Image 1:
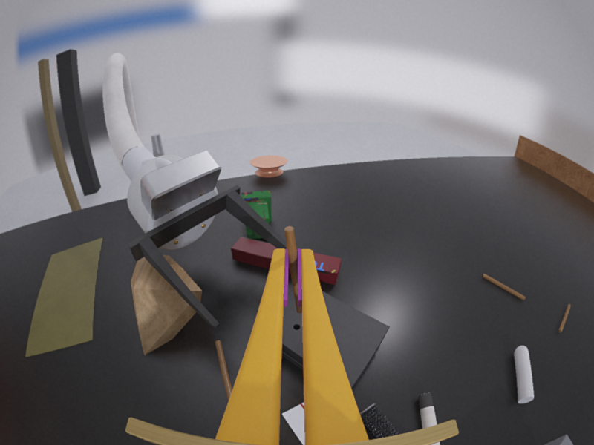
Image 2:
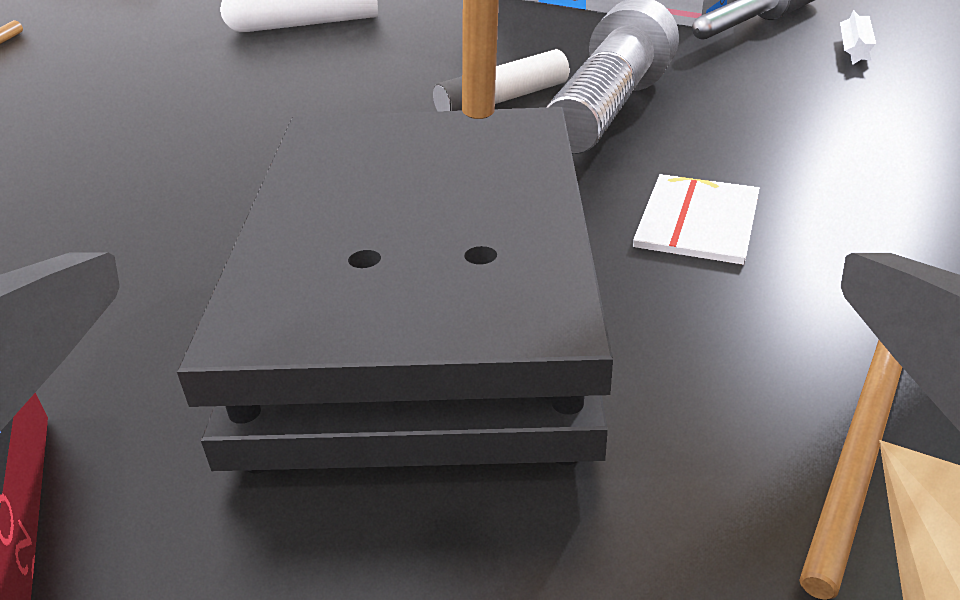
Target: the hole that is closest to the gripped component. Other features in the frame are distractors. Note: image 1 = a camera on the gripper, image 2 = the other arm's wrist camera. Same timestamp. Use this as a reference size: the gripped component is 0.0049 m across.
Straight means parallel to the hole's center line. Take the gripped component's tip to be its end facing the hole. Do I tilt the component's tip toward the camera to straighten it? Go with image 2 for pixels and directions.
Yes.
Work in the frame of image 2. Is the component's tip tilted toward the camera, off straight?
No.
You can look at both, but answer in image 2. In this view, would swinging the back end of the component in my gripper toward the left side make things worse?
No
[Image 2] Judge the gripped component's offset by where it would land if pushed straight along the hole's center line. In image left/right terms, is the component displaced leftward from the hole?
No
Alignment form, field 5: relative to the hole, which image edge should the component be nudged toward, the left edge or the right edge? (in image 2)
Left edge
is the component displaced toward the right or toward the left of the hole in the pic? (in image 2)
toward the right
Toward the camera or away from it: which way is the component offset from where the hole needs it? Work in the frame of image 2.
Away
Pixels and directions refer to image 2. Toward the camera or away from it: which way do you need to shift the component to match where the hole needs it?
Toward
